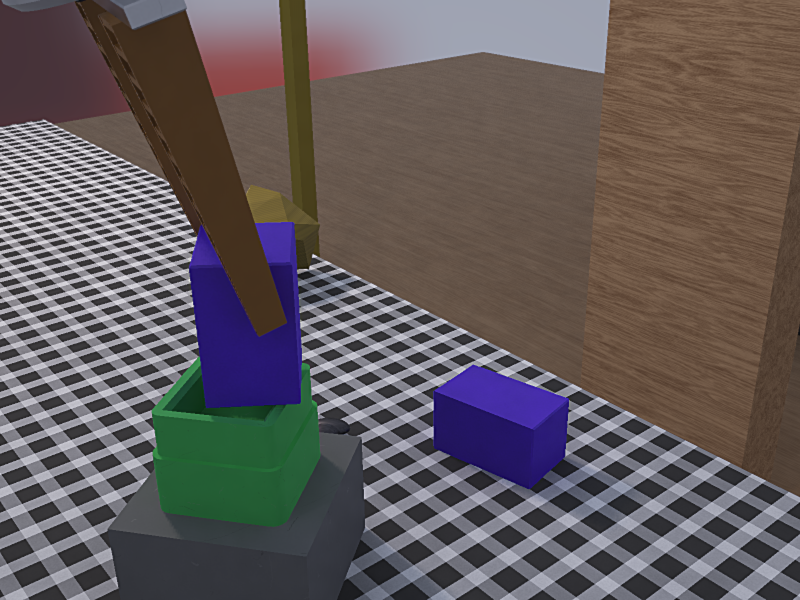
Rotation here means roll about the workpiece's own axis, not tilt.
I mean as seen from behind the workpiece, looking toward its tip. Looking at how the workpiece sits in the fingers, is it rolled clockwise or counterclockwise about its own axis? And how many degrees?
clockwise, 20 degrees
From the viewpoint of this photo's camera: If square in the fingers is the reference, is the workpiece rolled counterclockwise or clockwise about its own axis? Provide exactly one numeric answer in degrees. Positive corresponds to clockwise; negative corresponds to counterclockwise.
20
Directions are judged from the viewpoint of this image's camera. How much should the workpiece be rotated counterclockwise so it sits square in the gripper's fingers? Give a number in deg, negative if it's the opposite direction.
20
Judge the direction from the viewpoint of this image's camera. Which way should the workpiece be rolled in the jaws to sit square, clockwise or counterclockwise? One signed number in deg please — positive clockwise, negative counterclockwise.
-20
